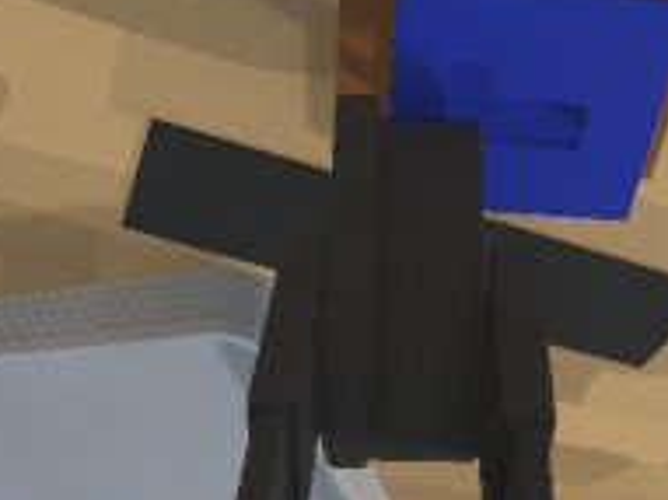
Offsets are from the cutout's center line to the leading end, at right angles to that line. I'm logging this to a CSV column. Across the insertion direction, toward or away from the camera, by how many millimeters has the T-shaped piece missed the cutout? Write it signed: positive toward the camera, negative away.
2.0
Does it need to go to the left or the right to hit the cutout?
right
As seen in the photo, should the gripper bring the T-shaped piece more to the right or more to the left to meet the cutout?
It should bring it more to the right.
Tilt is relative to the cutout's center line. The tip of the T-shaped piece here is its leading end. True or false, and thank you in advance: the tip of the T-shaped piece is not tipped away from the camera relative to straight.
True
